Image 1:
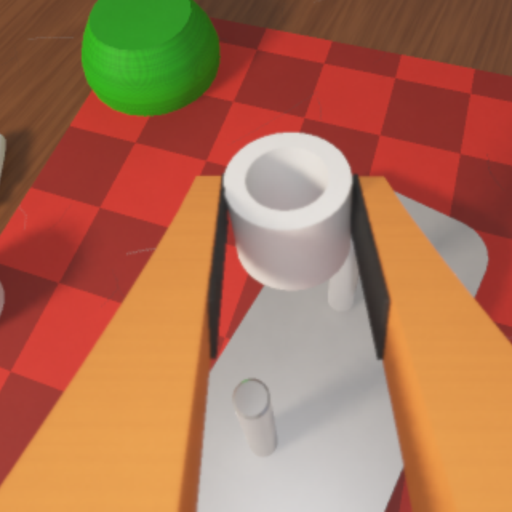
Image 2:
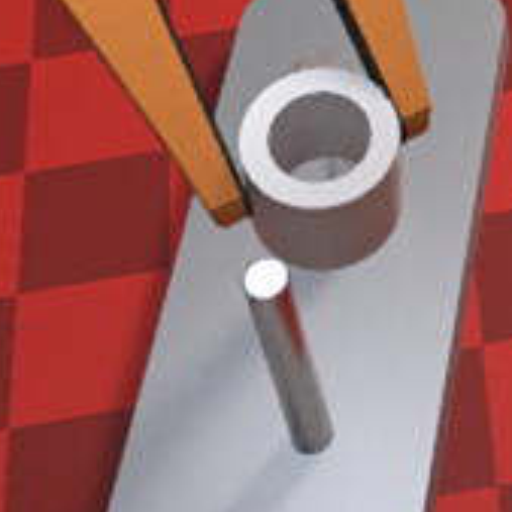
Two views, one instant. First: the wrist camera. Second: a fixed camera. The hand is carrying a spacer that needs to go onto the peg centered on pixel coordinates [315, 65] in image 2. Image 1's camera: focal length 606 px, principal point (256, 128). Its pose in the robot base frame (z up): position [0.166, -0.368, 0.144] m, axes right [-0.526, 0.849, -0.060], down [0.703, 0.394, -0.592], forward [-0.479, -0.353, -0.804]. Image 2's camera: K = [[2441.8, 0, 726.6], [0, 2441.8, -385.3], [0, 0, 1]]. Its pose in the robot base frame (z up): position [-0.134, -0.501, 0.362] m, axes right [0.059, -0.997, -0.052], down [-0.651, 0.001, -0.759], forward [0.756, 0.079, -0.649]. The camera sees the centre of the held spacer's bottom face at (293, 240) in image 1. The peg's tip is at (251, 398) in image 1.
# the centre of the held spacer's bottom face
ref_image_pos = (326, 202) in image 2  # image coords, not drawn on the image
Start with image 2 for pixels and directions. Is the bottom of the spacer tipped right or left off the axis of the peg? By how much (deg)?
4 degrees left

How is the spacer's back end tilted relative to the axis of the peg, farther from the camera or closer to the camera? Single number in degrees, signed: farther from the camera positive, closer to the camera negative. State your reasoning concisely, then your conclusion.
Bottom at (326, 202)
20 mm back along its center line: (320, 142)
If it were straight, that would be at (307, 129)
The difference has a component of 14.8 px closer to the camera
At about 4.72 px/mm, that's 14.8 / 4.72 = 3.1 mm
Its back end leans asin(3.1 / 20) = 9° that way, so its bottom points farther from the camera
Answer: -9

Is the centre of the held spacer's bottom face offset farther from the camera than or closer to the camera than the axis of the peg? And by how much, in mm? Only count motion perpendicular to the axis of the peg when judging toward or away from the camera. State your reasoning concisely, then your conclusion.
Image 2: bottom at (326, 202), peg at (315, 65)
Image 1: bottom at (293, 240), peg at (251, 398)
Let g be the gap along the axis, d the offset away from image 2's camera, and s the offset to the right in image 2
s ≈ -4.1 mm
In image 2 it looks -22.9 mm out along the axis: 0.65 g + 0.76 d + 0.01 s = -22.9
In image 1 it looks 28.6 mm out along the axis: 0.22 g - 0.87 d + 0.44 s = 28.6
Solving: g = 4.4 mm, d = -33.8 mm
Answer: 33.8 mm closer

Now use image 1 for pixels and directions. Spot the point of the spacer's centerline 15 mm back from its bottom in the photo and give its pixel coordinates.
(288, 199)

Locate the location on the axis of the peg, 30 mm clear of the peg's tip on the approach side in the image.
(239, 355)

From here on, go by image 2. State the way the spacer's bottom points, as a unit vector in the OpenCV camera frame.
[-0.07, 0.67, 0.74]

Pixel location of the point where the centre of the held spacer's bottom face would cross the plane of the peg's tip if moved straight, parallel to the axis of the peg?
(330, 217)

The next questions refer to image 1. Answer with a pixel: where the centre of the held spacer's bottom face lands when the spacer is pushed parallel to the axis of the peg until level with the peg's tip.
(293, 248)
